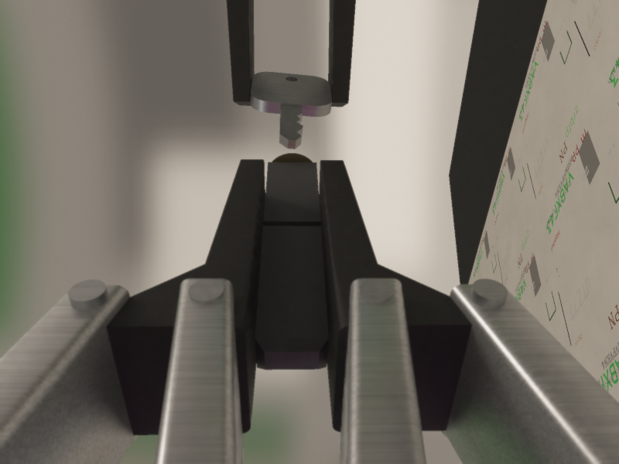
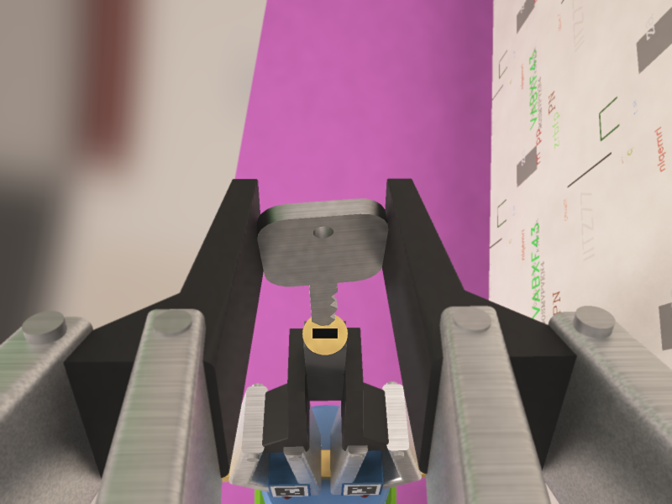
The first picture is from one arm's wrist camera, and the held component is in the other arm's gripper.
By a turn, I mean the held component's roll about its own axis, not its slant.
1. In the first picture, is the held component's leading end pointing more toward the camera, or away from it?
Toward

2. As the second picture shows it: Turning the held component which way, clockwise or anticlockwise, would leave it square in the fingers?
Clockwise
